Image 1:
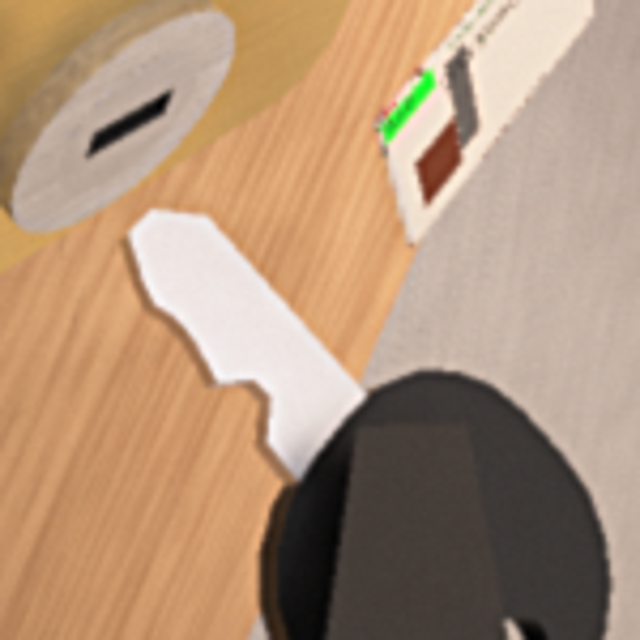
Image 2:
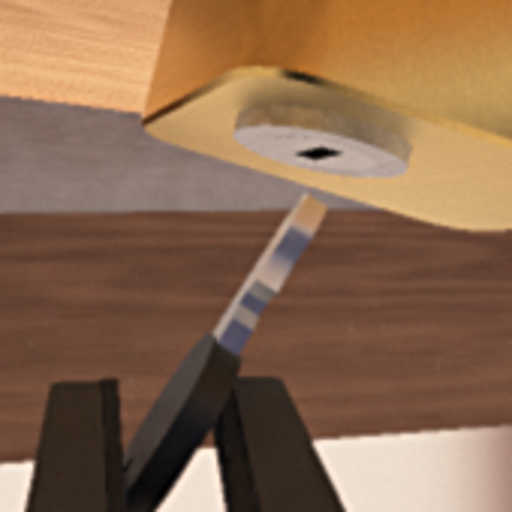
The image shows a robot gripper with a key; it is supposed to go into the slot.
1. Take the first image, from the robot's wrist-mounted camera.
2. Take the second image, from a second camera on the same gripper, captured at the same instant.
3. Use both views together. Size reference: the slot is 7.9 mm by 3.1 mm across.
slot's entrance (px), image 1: [130, 122]
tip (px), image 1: [135, 225]
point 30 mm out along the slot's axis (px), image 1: [423, 429]
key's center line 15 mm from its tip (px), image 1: [280, 389]
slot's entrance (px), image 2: [318, 153]
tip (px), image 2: [316, 201]
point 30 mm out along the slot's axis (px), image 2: [262, 399]
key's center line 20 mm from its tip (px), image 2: [222, 348]
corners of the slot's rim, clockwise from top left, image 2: [292, 153], [321, 145], [345, 153], [315, 160]
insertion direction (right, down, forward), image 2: [0.25, -0.96, 0.13]
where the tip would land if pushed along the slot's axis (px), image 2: [328, 145]
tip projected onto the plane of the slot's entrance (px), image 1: [76, 161]
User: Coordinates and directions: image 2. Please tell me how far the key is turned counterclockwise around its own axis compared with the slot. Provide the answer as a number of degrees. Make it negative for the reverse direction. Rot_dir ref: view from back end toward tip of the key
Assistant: 13.3
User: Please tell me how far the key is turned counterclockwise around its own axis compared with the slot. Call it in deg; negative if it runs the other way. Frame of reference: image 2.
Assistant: 13.3
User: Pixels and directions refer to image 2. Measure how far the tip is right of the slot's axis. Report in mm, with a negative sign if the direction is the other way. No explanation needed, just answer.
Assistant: 1.0
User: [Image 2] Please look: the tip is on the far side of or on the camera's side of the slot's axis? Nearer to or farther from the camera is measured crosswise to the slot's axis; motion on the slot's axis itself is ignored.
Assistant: camera's side
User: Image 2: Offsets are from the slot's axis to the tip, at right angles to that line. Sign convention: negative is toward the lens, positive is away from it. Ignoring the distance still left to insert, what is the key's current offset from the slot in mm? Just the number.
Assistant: -4.8
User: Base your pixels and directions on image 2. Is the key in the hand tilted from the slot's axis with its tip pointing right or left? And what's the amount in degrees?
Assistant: 19.2° right
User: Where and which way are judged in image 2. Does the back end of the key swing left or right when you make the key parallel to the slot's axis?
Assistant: right
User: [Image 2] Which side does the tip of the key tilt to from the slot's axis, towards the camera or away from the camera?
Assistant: towards
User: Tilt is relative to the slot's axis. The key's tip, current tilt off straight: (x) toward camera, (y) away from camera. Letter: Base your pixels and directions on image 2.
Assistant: x
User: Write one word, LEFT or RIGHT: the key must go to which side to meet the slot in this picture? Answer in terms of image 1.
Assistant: RIGHT
